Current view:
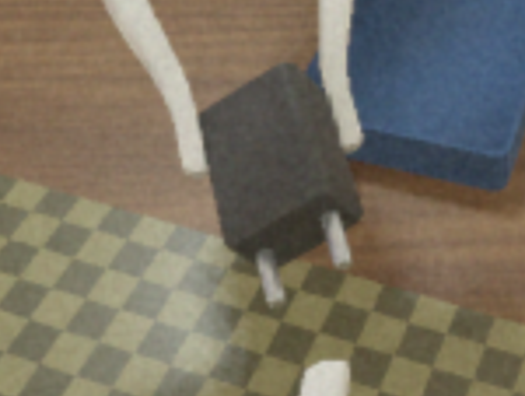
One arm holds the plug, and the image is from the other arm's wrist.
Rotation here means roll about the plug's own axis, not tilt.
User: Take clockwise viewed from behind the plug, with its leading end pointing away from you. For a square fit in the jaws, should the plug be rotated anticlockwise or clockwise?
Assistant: Anticlockwise
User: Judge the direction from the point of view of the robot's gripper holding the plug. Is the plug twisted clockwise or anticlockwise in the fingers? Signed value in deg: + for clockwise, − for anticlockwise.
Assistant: +32
